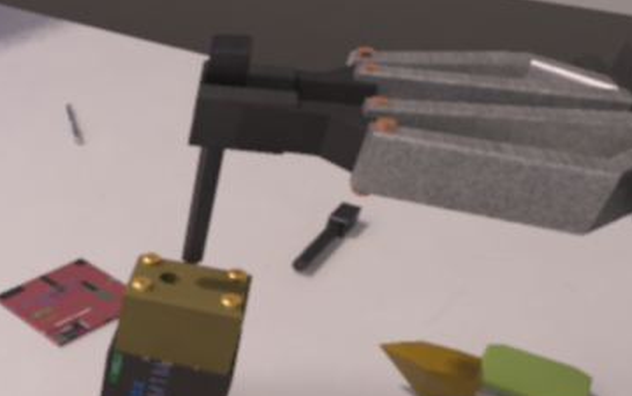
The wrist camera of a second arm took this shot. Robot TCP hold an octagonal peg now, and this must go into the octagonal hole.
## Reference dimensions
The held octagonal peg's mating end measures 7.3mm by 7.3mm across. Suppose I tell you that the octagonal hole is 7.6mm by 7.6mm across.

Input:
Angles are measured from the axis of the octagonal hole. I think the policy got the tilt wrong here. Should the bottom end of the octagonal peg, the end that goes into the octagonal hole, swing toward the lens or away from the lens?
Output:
toward
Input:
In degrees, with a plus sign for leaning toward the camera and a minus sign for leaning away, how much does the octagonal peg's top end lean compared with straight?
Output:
+7°
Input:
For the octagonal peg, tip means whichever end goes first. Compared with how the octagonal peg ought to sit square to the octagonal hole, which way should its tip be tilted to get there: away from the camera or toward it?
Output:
Toward it
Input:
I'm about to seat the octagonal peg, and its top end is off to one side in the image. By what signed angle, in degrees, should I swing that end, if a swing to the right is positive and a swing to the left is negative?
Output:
2°
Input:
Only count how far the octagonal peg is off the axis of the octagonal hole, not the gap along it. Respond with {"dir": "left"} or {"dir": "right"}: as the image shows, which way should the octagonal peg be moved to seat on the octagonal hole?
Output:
{"dir": "left"}
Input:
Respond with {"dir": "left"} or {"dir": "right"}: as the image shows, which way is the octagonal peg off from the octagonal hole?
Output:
{"dir": "right"}
